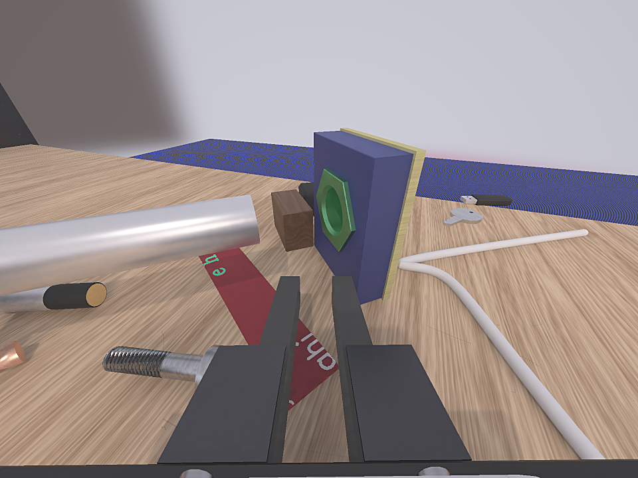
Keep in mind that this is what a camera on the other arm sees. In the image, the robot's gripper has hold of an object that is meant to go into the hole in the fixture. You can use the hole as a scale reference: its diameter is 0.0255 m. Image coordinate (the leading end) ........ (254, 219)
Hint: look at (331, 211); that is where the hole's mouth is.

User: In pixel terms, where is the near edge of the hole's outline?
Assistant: (340, 209)

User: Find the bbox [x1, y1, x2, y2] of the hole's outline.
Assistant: [322, 188, 340, 232]

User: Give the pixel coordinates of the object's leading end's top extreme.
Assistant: (249, 194)

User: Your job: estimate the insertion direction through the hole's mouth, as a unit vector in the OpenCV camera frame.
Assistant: [0.93, -0.20, 0.31]

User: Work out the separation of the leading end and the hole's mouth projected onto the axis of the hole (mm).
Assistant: 42.7

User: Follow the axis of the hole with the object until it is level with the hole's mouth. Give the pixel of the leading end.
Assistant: (330, 206)

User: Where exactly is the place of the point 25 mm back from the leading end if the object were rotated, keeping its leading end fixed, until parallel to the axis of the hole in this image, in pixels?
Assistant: (201, 228)

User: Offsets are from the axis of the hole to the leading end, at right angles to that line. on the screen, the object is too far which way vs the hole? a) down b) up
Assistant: b

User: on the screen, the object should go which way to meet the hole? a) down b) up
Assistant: a
